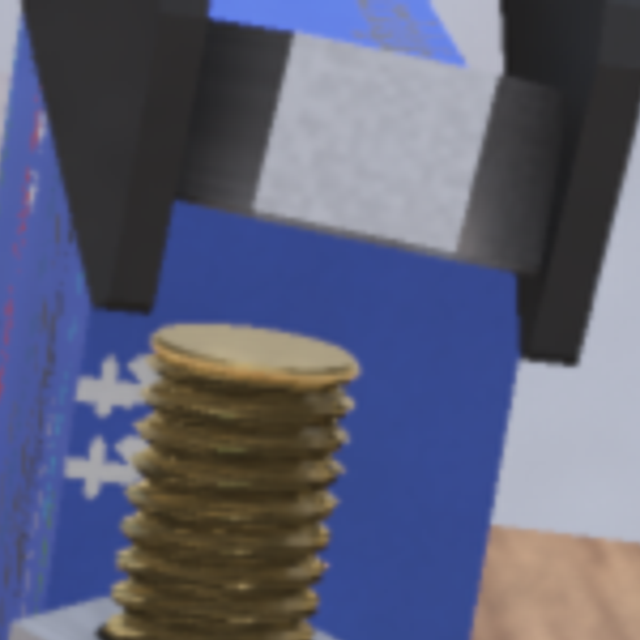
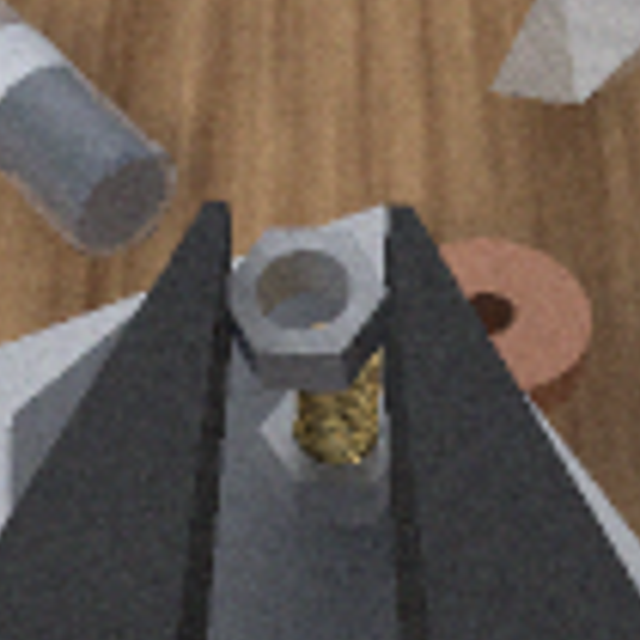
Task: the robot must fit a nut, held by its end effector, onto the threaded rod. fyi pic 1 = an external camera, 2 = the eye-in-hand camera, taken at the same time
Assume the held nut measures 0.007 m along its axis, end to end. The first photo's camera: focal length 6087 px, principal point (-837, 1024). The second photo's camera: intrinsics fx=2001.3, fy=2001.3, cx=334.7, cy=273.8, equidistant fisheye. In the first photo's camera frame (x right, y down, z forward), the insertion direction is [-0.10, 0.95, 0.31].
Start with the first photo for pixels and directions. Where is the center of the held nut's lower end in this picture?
(344, 236)
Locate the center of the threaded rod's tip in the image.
(255, 345)
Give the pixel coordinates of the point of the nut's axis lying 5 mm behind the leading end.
(376, 103)
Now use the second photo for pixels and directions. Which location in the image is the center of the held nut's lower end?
(309, 331)
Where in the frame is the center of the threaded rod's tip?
(339, 350)
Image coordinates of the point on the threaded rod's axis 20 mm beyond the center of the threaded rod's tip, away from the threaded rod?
(344, 195)
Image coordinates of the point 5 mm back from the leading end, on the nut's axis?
(305, 301)
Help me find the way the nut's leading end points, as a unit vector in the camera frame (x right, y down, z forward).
[0.07, 0.56, 0.82]
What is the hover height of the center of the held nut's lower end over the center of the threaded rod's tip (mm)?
4 mm
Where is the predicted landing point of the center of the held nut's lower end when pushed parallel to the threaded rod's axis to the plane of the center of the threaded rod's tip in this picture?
(309, 362)
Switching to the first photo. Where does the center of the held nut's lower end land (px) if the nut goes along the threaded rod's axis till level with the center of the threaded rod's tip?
(326, 347)
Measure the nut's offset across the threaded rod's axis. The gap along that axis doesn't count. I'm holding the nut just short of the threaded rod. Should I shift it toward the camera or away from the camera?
I should shift it toward the camera.
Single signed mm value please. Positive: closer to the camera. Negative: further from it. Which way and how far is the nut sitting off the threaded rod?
-2
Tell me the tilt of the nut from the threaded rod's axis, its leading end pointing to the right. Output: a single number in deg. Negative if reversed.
-4
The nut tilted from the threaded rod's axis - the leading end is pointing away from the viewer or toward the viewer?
Toward
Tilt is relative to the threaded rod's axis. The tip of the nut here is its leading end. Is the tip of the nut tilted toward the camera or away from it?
toward
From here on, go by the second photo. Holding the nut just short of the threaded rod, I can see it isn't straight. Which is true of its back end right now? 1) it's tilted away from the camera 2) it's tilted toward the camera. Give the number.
2
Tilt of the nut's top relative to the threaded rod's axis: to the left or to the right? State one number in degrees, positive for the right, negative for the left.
-5
